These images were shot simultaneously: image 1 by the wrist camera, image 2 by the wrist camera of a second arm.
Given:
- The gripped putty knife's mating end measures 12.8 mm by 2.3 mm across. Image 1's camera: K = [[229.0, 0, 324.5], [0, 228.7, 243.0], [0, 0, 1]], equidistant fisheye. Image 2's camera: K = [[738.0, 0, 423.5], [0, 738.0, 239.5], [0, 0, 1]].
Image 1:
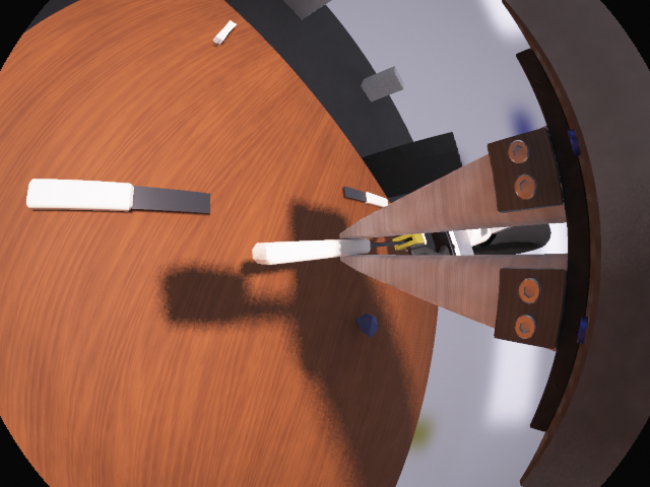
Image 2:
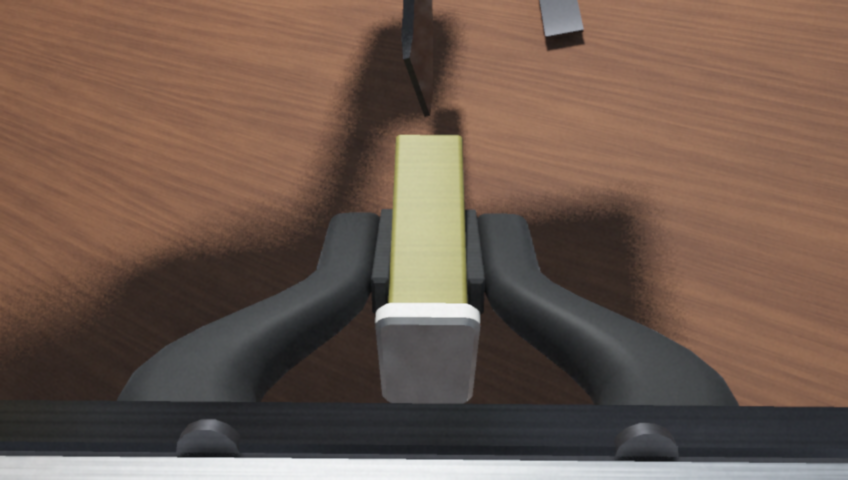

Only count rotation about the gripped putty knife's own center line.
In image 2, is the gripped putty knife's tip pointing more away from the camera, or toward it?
Toward
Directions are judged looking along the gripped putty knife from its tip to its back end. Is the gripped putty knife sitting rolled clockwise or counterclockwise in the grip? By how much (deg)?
Counterclockwise, 0.1 degrees
